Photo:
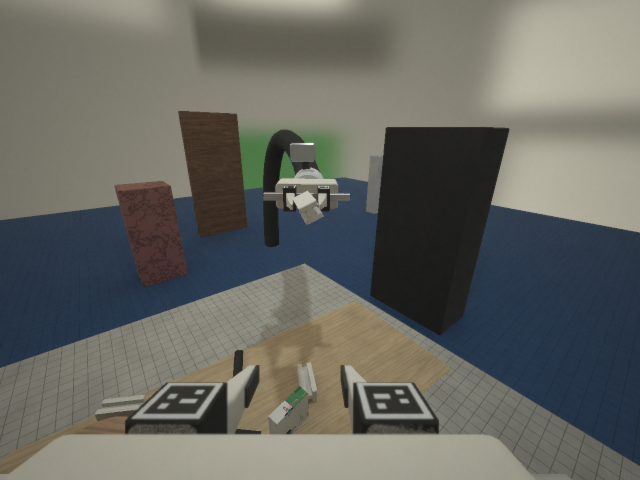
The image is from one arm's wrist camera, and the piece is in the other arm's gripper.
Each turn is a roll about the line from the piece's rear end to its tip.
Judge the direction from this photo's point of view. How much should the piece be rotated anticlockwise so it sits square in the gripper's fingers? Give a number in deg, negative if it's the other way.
-25

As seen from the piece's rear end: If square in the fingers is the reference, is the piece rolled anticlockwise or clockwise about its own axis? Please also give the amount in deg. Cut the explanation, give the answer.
25° clockwise
